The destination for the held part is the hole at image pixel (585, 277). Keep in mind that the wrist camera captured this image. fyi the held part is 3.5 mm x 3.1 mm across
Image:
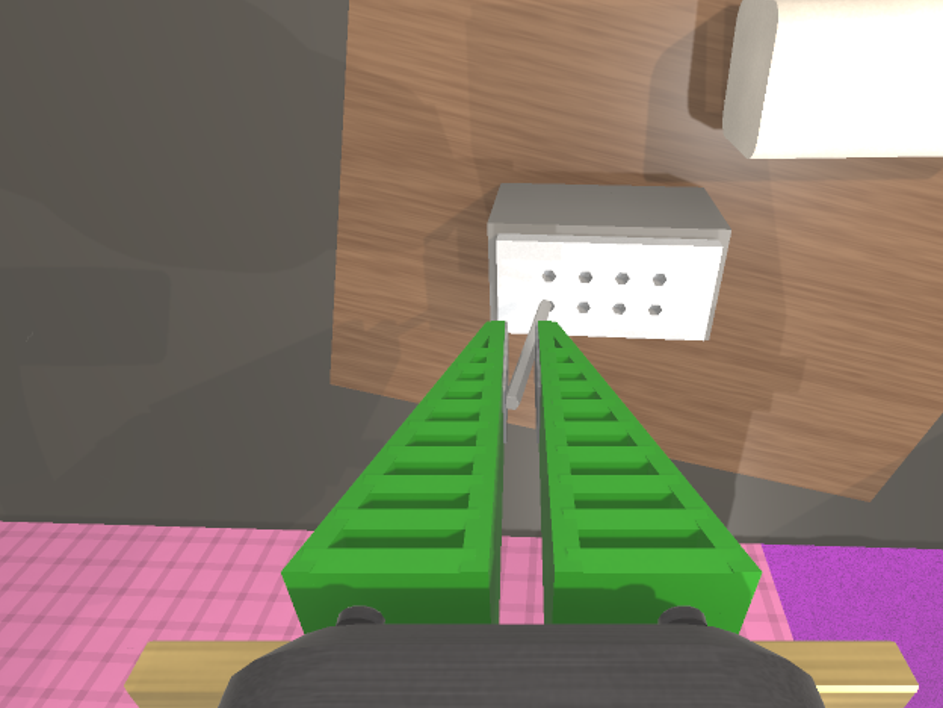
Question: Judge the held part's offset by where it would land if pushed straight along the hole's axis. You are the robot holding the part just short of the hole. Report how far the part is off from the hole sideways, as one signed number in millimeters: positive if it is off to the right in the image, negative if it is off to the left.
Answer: -11.3 mm

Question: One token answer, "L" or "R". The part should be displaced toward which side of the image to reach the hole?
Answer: R

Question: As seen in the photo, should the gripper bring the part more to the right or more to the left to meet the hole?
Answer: It should bring it more to the right.

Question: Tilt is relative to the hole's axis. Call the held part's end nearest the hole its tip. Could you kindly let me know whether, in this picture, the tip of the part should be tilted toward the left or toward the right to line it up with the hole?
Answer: The tip should be tilted toward the left.

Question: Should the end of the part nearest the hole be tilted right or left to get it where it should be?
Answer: left

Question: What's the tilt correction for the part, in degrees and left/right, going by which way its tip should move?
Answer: 6° left

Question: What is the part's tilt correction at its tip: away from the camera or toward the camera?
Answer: The tip needs 5° toward the camera.

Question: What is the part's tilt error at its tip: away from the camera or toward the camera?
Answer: The tip is off by 5° away from the camera.

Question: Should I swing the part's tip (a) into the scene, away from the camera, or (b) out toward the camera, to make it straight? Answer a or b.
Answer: b

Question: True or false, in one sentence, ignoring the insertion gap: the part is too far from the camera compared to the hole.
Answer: True, it is too far from the camera.

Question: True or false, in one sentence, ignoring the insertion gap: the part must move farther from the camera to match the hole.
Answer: False, it must not move farther from the camera.

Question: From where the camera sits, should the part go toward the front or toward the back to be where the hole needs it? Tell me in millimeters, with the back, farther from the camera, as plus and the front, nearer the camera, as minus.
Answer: -1.9 mm
